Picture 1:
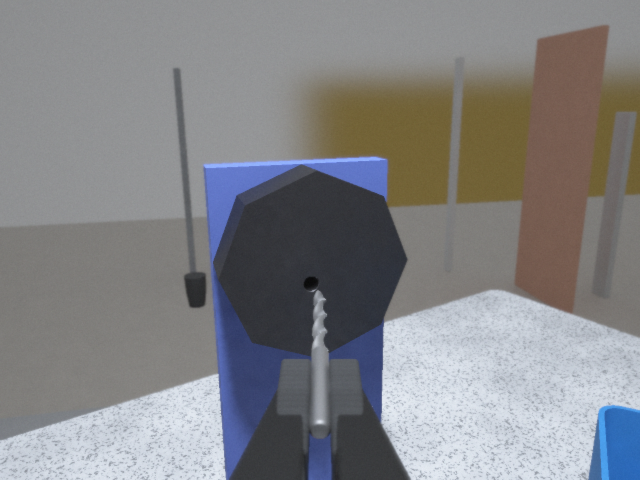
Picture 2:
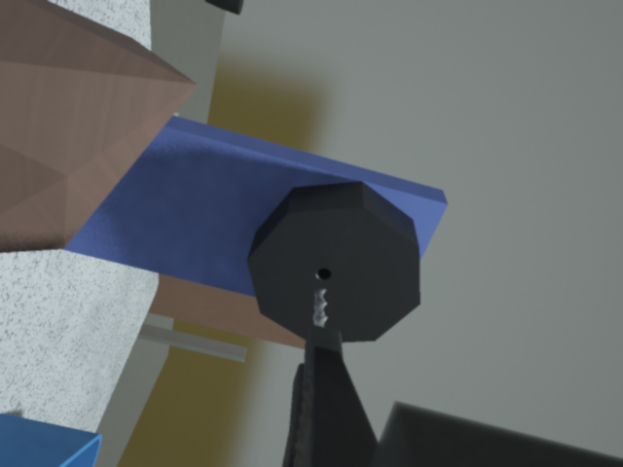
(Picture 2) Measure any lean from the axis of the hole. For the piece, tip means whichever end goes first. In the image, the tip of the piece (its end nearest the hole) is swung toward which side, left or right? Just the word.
left
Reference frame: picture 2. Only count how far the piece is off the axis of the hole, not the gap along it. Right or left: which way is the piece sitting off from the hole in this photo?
left
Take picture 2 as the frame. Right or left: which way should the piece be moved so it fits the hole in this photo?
right
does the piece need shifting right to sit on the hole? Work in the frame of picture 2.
yes
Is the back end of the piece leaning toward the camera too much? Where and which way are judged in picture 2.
Yes
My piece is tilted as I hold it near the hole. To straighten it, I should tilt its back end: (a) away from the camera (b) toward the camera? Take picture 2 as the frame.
a
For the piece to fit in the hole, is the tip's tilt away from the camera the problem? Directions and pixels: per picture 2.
Yes
